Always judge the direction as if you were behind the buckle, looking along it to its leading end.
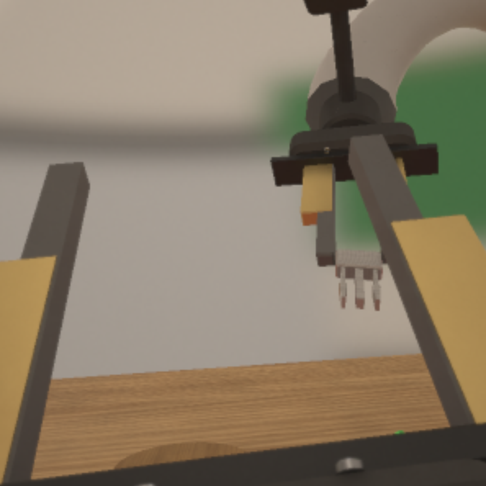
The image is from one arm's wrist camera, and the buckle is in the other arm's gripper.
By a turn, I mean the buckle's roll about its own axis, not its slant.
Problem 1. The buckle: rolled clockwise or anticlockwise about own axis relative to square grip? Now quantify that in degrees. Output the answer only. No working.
8° anticlockwise

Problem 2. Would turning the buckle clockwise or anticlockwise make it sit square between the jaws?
clockwise
